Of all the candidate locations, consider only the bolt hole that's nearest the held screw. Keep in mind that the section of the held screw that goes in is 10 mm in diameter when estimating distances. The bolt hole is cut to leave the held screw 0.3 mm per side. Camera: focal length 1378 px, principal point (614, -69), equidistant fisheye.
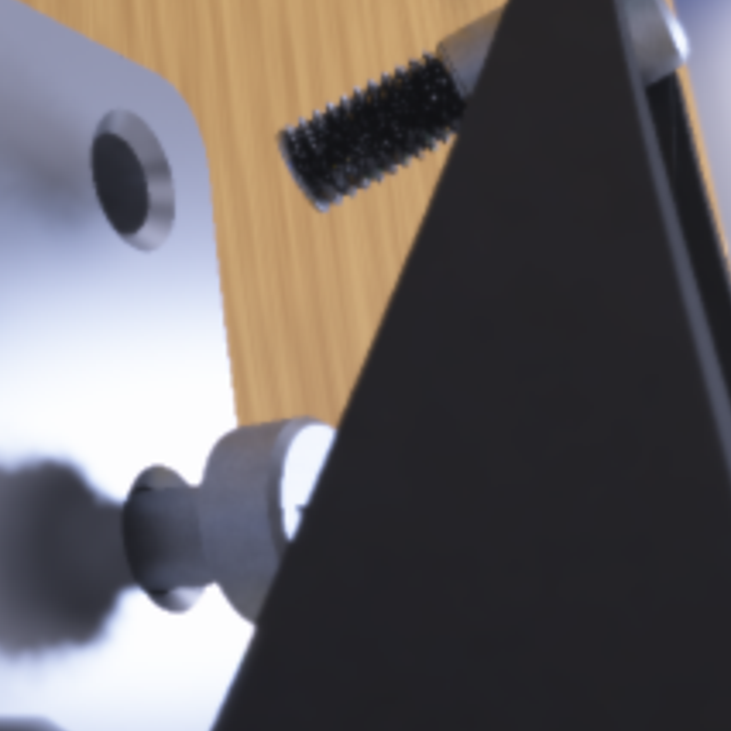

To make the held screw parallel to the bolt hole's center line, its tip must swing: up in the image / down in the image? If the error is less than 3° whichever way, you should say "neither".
Up

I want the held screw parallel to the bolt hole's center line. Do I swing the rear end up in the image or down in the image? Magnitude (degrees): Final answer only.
14° down

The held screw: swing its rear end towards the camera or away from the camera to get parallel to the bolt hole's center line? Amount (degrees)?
15° towards

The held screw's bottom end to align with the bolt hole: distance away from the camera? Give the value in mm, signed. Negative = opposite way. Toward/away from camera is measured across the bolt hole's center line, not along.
-9.1

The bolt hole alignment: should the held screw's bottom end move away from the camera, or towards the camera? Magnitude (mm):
9.1 mm towards
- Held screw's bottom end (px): (299, 172)
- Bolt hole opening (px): (134, 179)
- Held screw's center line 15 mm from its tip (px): (426, 102)
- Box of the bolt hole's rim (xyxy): [103, 128, 164, 231]
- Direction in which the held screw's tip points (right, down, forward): [-0.87, 0.49, -0.09]
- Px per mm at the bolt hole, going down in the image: 10.0
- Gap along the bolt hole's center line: 13.8 mm
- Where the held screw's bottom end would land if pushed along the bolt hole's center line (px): (187, 200)
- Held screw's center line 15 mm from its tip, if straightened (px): (432, 138)
